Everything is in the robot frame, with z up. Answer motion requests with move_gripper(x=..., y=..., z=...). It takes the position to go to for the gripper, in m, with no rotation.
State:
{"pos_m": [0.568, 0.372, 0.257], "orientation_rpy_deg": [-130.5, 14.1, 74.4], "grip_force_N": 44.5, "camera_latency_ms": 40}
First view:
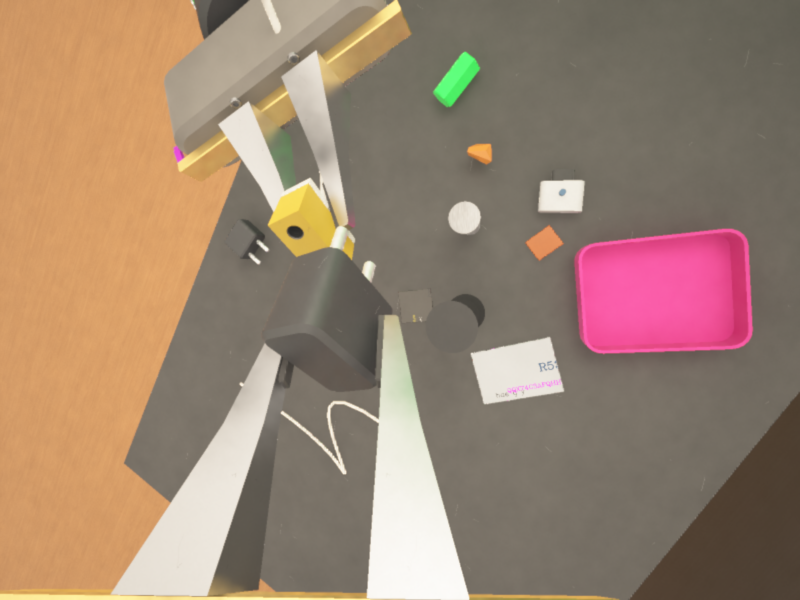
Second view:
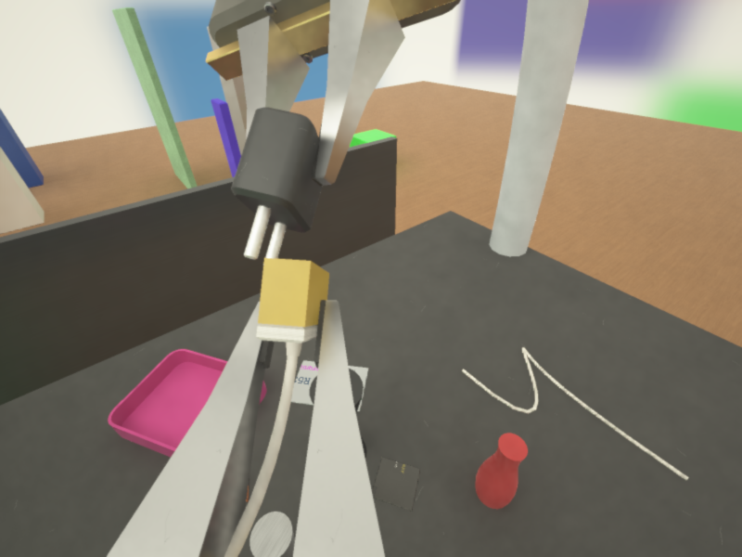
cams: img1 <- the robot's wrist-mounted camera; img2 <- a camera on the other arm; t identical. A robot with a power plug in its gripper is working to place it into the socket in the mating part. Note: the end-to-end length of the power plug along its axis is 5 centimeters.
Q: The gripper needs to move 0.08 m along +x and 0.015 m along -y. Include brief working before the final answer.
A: Now at [0.568, 0.372, 0.257]
Move by [0.080, -0.015, 0.000]
x: 0.568 + 0.080 = 0.648
y: 0.372 - 0.015 = 0.357
z: 0.257 + 0.000 = 0.257
Final answer: move_gripper(x=0.648, y=0.357, z=0.257)
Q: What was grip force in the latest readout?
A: 44.5 N
